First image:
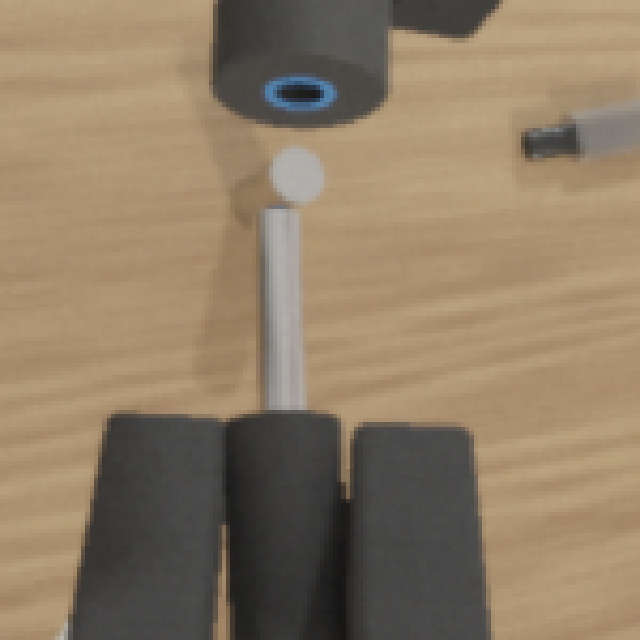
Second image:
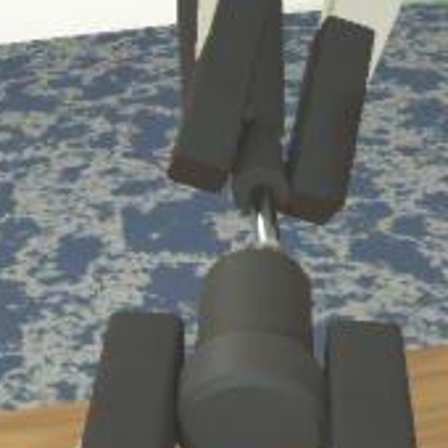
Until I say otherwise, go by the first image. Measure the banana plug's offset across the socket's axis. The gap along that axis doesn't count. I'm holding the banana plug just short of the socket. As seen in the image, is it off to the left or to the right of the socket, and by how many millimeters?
To the left, 1.7 mm
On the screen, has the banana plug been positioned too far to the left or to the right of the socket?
It has been positioned too far to the left.
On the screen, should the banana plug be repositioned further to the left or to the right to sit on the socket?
It should be repositioned further to the right.
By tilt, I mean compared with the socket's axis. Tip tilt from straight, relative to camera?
3° toward the camera.
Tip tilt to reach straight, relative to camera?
3° away from the camera.
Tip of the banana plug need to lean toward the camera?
No
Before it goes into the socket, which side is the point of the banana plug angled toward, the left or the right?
It's angled toward the left.
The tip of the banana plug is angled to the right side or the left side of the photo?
It is angled to the left side.
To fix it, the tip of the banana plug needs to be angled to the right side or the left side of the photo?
It needs to be angled to the right side.
